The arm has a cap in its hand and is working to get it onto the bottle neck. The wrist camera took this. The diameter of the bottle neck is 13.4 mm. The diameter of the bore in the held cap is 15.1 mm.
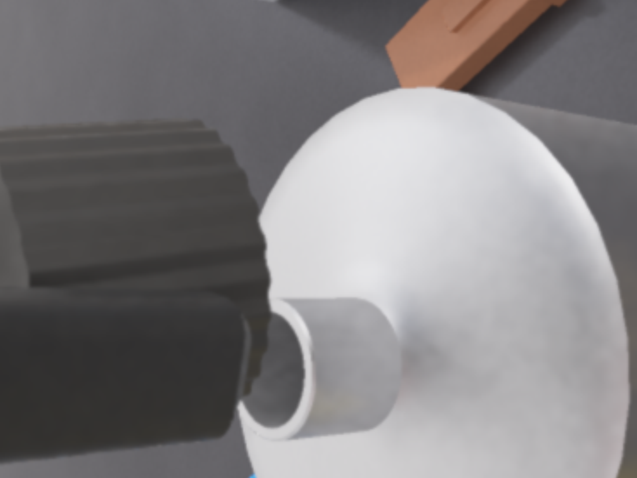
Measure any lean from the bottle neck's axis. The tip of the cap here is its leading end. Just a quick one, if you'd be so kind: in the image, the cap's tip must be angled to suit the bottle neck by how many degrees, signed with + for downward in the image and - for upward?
+7°

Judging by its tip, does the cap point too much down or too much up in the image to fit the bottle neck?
up

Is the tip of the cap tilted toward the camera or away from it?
toward

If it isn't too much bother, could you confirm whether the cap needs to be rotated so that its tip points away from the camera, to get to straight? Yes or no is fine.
Yes

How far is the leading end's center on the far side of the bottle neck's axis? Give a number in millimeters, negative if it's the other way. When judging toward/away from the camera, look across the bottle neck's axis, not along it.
-13.7
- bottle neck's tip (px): [268, 369]
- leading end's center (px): [196, 266]
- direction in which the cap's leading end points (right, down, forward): [0.86, -0.14, 0.50]
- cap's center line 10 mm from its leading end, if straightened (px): [66, 264]
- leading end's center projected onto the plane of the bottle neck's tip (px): [365, 270]
